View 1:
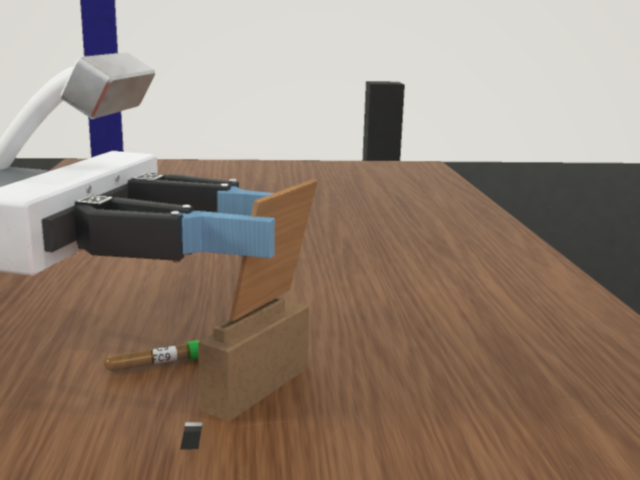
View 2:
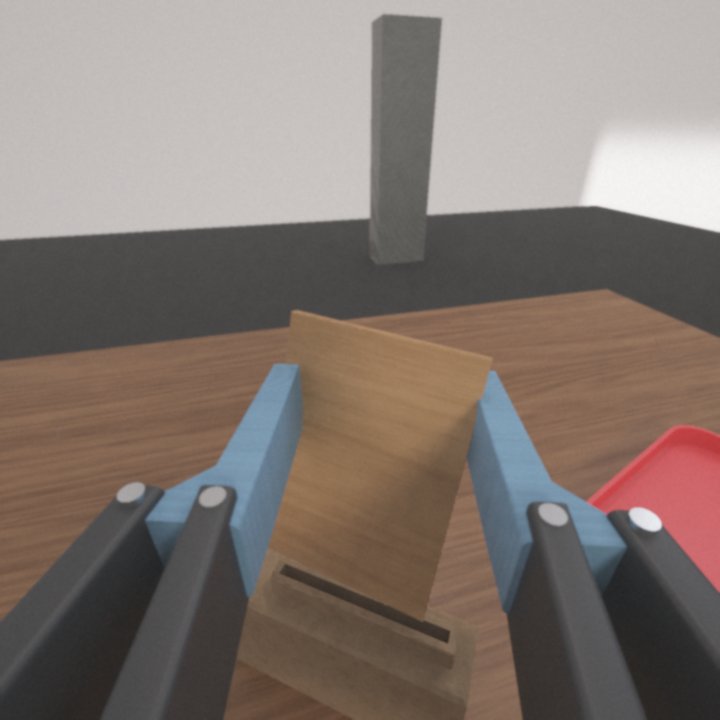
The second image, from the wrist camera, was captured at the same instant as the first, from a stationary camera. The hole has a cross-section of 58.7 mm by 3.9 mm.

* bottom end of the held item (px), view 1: [261, 304]
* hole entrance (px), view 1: [251, 312]
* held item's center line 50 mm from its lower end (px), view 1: [276, 238]
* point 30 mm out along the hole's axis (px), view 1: [250, 269]
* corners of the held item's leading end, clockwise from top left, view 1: [229, 318], [286, 288], [289, 290], [233, 321]
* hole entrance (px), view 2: [359, 600]
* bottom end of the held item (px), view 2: [340, 578]
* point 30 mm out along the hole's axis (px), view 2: [359, 541]
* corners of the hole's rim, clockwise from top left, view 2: [285, 563], [450, 630], [448, 643], [279, 573]
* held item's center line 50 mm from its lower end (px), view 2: [364, 444]
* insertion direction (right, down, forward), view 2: [0.00, 0.86, 0.50]
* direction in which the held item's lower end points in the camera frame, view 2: [-0.16, 0.95, 0.28]
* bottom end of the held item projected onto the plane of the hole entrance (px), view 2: [340, 585]
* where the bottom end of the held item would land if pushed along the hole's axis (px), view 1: [261, 309]
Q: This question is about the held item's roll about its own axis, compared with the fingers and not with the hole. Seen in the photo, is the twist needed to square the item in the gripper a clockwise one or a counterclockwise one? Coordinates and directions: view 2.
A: It's a counterclockwise twist.
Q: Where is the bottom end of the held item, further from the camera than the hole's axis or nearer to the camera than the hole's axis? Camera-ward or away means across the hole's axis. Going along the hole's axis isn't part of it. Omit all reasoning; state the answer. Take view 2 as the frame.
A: further
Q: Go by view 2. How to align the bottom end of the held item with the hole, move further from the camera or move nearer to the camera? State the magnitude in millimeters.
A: nearer, 5.2 mm
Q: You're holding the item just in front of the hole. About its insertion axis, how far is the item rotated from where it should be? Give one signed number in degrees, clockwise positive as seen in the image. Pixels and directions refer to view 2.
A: +2°
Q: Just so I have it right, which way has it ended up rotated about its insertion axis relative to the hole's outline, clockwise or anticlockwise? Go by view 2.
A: Clockwise
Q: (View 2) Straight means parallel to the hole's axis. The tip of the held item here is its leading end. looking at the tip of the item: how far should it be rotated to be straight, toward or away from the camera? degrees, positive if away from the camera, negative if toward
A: +13°
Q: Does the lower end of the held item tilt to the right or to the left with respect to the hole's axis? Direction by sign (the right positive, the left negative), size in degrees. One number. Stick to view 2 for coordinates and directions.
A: -10
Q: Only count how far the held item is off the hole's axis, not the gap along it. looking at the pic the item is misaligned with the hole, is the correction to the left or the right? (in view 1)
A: to the left
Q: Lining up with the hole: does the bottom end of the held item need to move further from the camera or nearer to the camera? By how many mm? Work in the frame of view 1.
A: nearer, 4.9 mm
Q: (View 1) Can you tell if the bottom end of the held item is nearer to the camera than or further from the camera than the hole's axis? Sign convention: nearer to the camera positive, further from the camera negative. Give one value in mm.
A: -4.9
